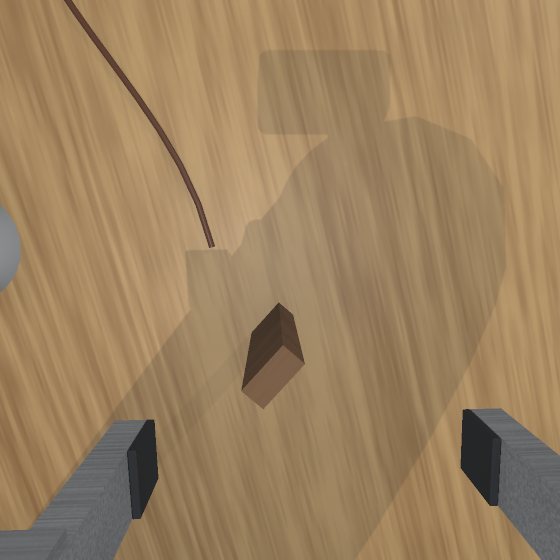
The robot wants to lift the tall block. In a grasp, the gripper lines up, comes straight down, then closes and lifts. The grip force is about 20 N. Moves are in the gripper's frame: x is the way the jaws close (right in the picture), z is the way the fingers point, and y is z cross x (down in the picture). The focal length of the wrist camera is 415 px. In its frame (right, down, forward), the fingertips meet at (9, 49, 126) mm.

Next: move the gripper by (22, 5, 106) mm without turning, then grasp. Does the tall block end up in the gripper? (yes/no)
no
